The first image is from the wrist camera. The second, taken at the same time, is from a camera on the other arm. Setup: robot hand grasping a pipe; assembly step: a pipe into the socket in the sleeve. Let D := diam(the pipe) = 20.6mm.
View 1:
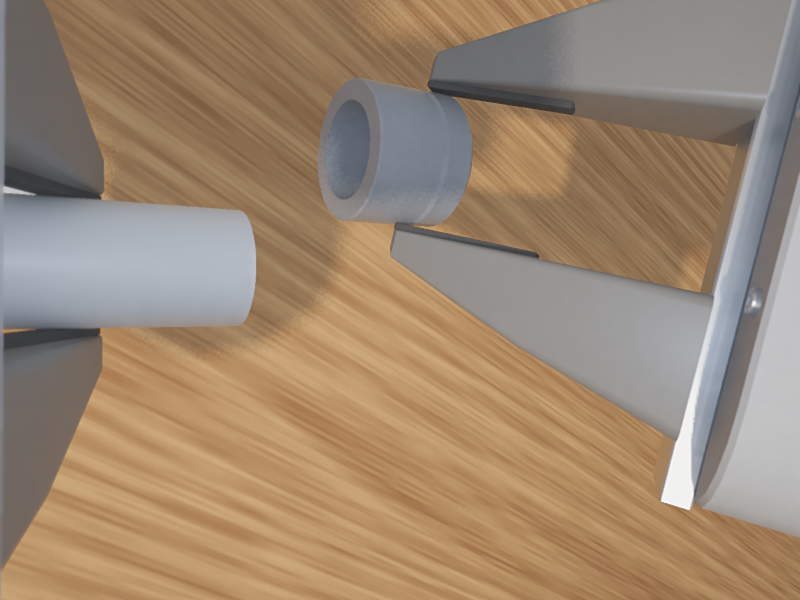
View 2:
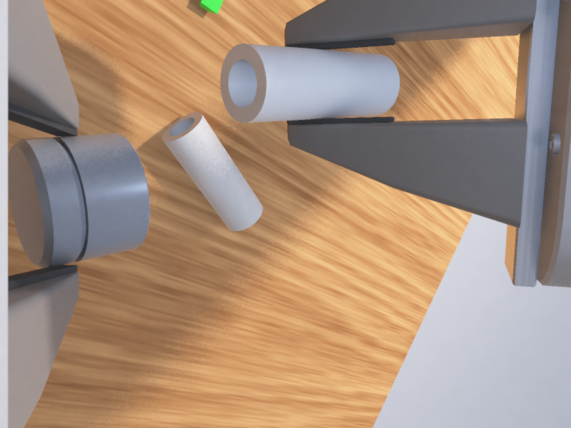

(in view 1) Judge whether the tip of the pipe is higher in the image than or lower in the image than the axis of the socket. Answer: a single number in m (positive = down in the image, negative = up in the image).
0.0247
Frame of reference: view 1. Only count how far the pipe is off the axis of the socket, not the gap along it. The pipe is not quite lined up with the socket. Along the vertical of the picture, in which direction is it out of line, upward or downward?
Downward
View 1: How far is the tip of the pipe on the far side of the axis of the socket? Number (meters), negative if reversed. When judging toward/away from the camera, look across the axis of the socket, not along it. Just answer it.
-0.0187
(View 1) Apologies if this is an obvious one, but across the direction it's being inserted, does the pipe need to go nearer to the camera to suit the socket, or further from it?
further
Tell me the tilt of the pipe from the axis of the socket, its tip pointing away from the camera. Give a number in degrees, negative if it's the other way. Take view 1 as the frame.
0
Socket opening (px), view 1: (346, 150)
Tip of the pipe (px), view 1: (236, 268)
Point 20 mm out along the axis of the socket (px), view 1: (258, 138)
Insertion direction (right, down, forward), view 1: [0.85, 0.00, 0.52]
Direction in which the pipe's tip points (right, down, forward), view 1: [0.85, 0.00, 0.52]
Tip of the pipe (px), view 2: (242, 84)
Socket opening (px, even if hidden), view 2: (123, 191)
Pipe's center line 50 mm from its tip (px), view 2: (362, 85)
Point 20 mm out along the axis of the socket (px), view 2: (189, 182)
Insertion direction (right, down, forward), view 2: [-0.75, 0.16, -0.65]
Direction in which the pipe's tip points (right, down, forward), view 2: [-0.75, 0.16, -0.65]
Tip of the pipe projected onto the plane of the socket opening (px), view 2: (139, 83)
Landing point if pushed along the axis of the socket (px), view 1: (379, 272)
